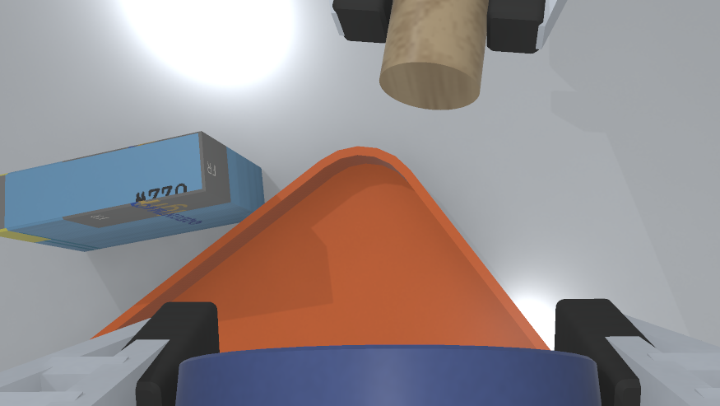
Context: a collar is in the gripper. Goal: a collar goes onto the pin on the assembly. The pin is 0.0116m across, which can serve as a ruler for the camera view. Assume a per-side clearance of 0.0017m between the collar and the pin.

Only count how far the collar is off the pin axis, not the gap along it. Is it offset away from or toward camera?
Toward
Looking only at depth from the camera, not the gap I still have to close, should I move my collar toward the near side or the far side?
Toward the far side.
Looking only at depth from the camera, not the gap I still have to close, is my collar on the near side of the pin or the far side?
It's on the near side.
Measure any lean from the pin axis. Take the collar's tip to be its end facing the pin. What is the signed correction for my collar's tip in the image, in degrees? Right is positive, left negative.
9.3°
